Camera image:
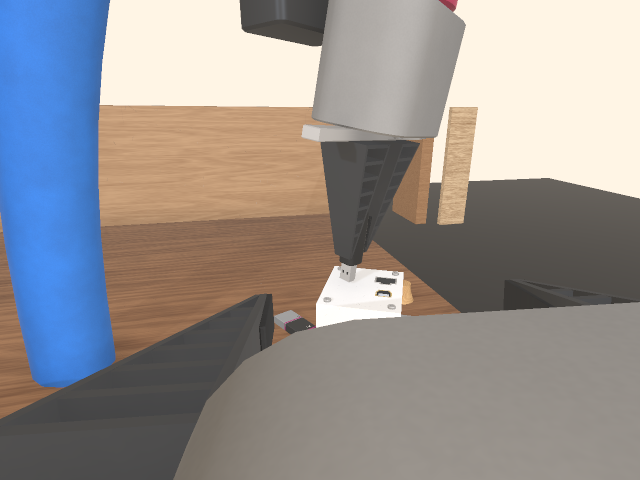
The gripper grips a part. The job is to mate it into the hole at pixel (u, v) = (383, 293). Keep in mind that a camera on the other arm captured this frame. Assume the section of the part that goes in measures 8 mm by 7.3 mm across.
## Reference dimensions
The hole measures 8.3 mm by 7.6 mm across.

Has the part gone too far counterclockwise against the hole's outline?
No
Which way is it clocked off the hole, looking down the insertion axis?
Clockwise
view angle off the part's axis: 65 degrees
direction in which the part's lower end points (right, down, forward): [-0.11, 0.93, 0.34]
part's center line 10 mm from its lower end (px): (349, 264)
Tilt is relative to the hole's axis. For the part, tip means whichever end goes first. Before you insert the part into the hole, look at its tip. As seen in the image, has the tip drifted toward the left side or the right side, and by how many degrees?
The left side, 6 degrees
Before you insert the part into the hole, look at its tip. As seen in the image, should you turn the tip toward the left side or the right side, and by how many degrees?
The right side, 6 degrees
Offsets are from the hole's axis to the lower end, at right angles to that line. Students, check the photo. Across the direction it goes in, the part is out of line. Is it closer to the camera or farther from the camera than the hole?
Farther
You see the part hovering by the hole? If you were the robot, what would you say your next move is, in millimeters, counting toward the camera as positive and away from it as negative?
+13.3 mm
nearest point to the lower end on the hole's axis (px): (383, 290)
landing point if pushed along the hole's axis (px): (347, 282)
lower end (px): (347, 279)
